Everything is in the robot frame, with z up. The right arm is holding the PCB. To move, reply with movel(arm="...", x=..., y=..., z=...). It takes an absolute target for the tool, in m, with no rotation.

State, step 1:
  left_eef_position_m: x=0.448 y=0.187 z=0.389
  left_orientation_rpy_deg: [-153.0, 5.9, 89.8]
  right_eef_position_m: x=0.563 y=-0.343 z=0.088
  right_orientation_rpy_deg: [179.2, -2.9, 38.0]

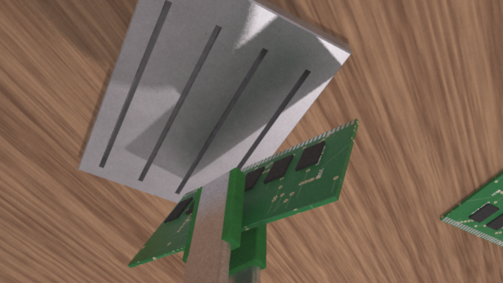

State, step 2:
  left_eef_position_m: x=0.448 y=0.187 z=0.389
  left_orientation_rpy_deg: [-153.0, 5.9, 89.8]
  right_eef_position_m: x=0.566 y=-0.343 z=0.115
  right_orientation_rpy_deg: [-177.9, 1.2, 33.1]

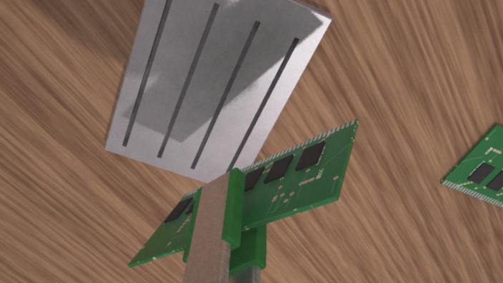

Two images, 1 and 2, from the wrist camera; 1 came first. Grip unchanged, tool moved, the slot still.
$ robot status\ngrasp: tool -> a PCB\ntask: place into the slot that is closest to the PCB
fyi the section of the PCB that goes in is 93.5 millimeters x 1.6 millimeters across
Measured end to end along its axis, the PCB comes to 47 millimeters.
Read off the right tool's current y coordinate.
-0.343 m
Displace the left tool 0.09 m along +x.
movel(arm="left", x=0.538, y=0.187, z=0.389)
